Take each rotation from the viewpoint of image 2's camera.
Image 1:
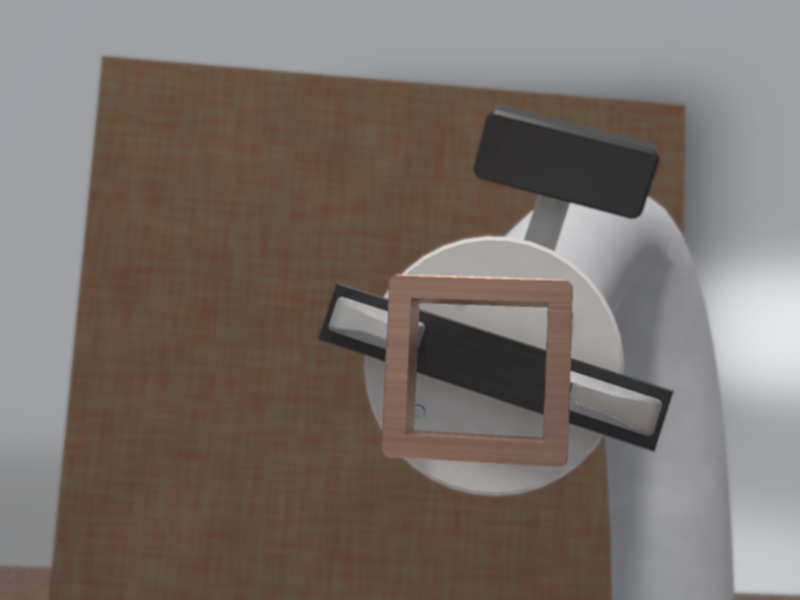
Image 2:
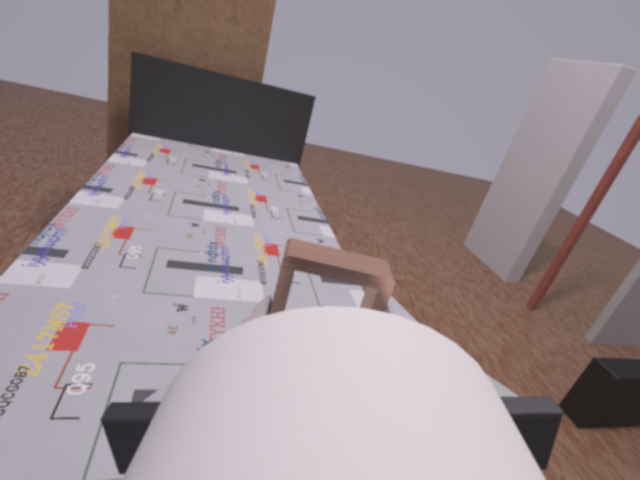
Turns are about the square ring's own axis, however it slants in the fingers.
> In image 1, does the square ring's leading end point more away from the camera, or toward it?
toward
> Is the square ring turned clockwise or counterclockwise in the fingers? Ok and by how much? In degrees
16° clockwise
